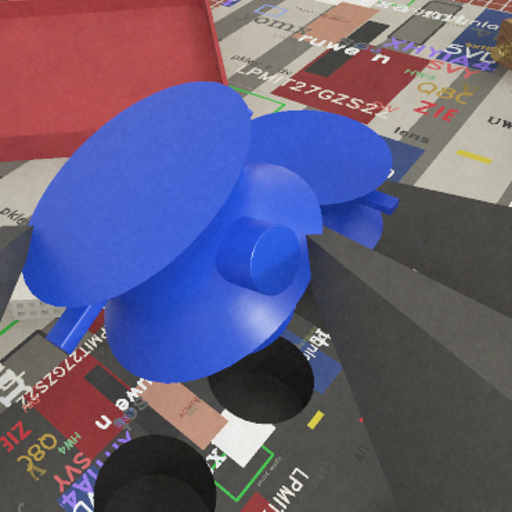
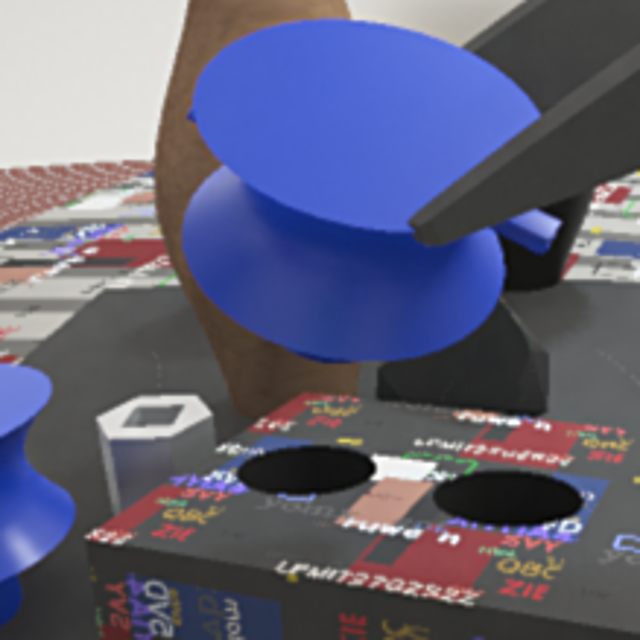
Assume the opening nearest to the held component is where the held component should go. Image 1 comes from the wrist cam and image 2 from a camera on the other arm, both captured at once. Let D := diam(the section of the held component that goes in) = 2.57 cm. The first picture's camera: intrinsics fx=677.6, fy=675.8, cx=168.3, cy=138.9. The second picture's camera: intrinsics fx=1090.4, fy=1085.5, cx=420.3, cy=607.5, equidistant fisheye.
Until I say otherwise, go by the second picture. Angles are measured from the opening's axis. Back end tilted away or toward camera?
toward

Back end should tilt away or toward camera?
away

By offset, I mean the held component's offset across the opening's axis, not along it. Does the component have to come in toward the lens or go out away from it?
out

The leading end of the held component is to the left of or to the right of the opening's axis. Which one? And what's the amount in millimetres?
Right, 5.4 mm

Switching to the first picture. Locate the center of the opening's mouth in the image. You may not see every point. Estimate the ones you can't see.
(260, 374)

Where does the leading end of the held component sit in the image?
(251, 308)

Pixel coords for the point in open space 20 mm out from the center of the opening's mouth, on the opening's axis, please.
(266, 328)

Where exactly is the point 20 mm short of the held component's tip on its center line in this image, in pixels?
(206, 262)

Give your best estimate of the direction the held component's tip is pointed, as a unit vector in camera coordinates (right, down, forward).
[0.57, 0.65, 0.50]

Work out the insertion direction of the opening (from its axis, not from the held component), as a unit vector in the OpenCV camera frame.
[0.00, 0.80, 0.60]

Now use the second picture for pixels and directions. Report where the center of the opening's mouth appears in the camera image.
(306, 469)

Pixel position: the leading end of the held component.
(328, 316)

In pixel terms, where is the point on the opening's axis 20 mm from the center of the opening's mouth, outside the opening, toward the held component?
(302, 376)

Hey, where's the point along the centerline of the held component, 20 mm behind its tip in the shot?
(345, 241)

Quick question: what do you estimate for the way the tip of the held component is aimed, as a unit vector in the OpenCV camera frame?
[-0.21, 0.47, 0.86]

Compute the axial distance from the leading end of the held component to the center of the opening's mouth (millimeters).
33.1 mm

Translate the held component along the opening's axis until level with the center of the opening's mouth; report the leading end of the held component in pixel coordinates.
(333, 475)

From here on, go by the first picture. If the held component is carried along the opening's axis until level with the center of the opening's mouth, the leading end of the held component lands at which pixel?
(242, 388)

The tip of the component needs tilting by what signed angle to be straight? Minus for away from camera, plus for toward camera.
+8.6°

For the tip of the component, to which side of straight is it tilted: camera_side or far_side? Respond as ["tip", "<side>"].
["tip", "far_side"]
